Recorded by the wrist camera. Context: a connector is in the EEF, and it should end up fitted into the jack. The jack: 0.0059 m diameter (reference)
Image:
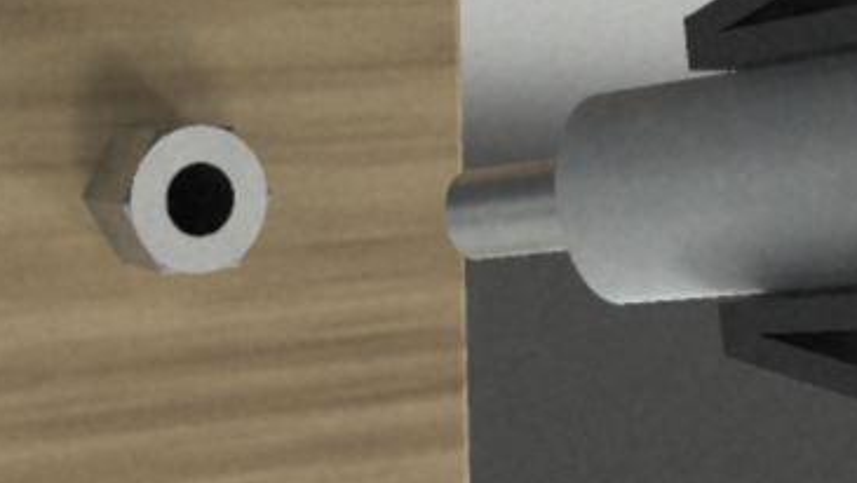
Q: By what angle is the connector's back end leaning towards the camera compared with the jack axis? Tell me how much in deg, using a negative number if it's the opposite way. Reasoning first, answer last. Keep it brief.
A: Leading end at (460, 216)
20 mm back along its center line: (755, 180)
If it were straight, that would be at (664, 246)
The difference has a component of 100.5 px away from the camera
At about 14.51 px/mm, that's 100.5 / 14.51 = 6.9 mm
Its back end leans asin(6.9 / 20) = 20° that way, so its leading end points towards the camera
Final answer: -20

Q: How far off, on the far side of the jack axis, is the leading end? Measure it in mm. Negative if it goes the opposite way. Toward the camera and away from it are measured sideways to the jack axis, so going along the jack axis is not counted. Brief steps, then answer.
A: Leading end at (460, 216), jack at (200, 199)
Gap along the axis ≈ 32.9 mm
Pushed straight in, it lands at (236, 182)
Its miss has a component of 33.5 px away from the camera
Scale that way ≈ 11.65 px/mm
Offset = 33.5 / 11.65 = 2.9 mm
Final answer: 2.9

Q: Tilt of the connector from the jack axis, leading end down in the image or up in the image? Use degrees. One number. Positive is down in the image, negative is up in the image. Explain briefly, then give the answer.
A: Leading end at (460, 216)
20 mm back along its center line: (755, 180)
If it were straight, that would be at (664, 246)
The difference has a component of 82.1 px up in the image
At about 18.59 px/mm, that's 82.1 / 18.59 = 4.4 mm
Its back end leans asin(4.4 / 20) = 13° that way, so its leading end points down in the image
Final answer: 13

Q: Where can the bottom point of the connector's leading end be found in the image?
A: (461, 246)

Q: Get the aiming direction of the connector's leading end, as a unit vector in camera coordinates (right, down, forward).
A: [-0.76, 0.10, 0.64]

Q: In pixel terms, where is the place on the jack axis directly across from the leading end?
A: (417, 237)
